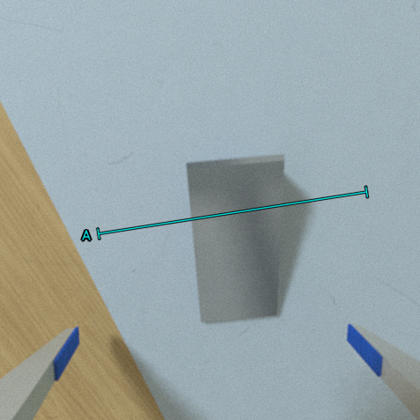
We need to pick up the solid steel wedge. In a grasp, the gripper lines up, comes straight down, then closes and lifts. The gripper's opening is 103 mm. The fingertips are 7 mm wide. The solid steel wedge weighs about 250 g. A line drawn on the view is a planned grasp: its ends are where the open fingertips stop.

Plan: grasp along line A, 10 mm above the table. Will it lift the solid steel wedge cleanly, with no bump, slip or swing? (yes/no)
yes
